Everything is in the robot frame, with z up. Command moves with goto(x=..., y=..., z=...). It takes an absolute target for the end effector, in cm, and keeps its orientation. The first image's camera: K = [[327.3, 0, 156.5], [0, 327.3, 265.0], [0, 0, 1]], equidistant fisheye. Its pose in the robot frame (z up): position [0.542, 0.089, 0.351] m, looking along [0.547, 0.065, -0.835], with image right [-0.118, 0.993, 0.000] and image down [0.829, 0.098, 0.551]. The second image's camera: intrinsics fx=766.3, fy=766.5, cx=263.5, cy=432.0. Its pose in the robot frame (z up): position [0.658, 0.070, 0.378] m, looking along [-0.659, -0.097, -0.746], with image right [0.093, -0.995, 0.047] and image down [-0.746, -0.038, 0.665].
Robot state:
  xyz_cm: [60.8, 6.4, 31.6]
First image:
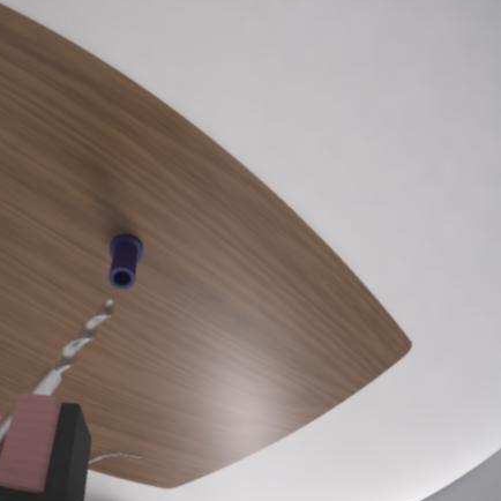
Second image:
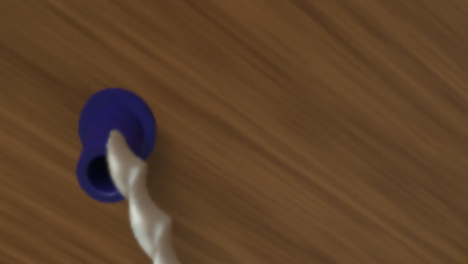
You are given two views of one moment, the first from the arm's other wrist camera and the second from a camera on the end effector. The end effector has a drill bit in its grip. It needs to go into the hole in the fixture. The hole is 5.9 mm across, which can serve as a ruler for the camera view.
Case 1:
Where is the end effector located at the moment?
[60.8, 6.4, 31.6]
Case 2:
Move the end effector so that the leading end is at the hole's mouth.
goto(x=60.1, y=6.7, z=31.0)
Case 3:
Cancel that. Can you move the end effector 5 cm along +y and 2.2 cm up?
goto(x=60.8, y=11.4, z=33.8)
